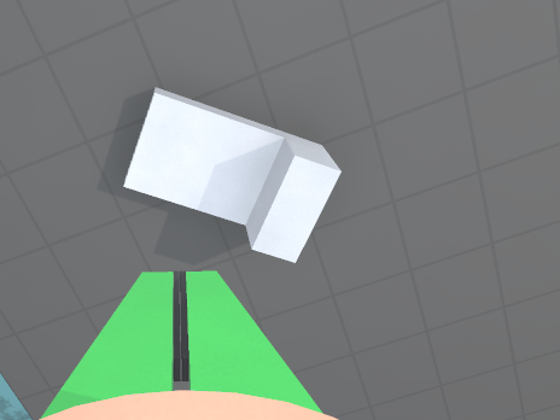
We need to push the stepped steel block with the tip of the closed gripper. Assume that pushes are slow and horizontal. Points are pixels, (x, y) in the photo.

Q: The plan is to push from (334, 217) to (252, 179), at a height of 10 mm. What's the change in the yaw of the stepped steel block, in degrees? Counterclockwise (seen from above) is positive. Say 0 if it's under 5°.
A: 0
